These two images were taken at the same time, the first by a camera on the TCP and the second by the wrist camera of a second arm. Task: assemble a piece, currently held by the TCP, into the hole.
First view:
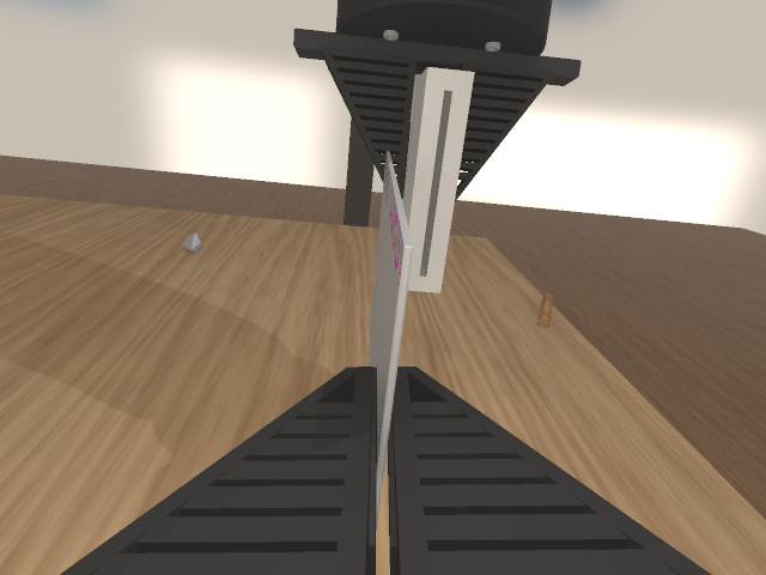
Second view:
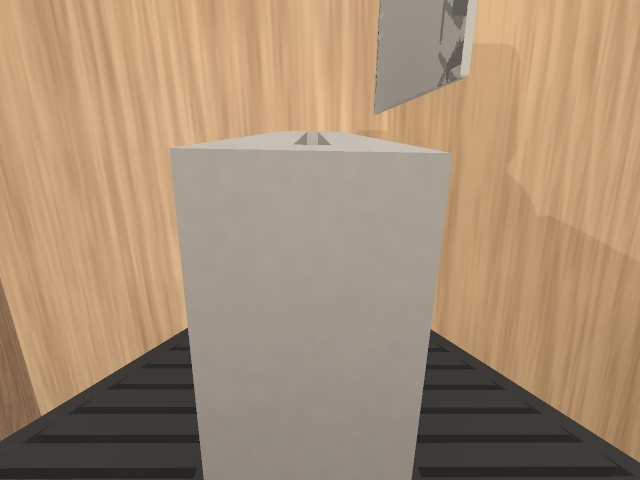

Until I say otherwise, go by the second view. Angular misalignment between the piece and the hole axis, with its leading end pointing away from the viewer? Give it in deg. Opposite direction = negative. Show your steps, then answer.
Leading end at x=401, y=103
10 mm back along its center line: x=405, y=39
If it were straight, that would be at x=406, y=39
The difference has a component of 0.6 px away from the viewer
At about 1.55 px/mm, that's 0.6 / 1.55 = 0.4 mm
Its back end leans asin(0.4 / 10) = 2° that way, so its leading end points toward the viewer
Answer: -2
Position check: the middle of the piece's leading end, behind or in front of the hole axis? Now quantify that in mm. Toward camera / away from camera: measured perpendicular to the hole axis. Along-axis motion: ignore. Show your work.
Leading end at x=401, y=103, hole at x=312, y=134
Gap along the axis ≈ 5.1 mm
Pushed straight in, it lands at x=398, y=134
Its miss has a component of 2.2 px away from the viewer
Scale that way ≈ 0.12 px/mm
Offset = 2.2 / 0.12 = 18.3 mm
Answer: behind, 18.3 mm
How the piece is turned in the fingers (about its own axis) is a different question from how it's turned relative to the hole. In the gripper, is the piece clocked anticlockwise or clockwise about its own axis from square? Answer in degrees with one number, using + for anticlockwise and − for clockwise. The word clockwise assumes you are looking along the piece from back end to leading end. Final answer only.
-6
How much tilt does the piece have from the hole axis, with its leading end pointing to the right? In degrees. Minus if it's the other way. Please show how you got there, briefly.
Leading end at x=401, y=103
10 mm back along its center line: x=405, y=39
If it were straight, that would be at x=406, y=39
The difference has a component of 0.4 px to the left
At about 6.11 px/mm, that's 0.4 / 6.11 = 0.1 mm
Its back end leans asin(0.1 / 10) = 1° that way, so its leading end points to the right
Answer: 1
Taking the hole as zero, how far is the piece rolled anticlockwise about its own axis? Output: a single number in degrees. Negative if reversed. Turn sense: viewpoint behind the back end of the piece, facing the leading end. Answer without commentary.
0
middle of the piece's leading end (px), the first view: x=379, y=243
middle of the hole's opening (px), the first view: x=434, y=190
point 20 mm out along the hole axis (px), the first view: x=444, y=202
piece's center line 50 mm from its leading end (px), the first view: x=380, y=320
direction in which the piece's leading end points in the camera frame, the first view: [-0.01, -0.40, 0.92]
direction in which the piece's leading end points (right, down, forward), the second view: [-0.02, 0.96, 0.26]
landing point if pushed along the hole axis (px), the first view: x=379, y=239
